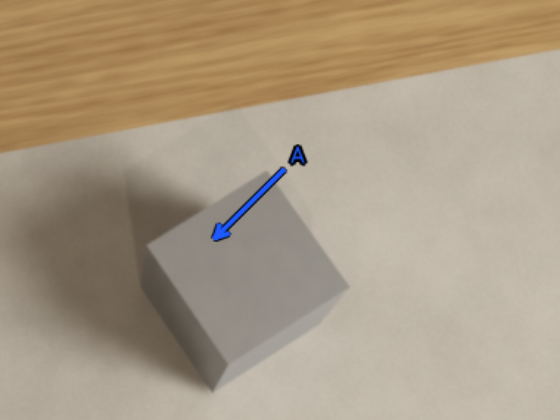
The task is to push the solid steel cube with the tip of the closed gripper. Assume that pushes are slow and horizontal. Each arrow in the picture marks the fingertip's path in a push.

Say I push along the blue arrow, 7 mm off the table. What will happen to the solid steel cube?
It slides, and turns counterclockwise by about 25° (seen from above).
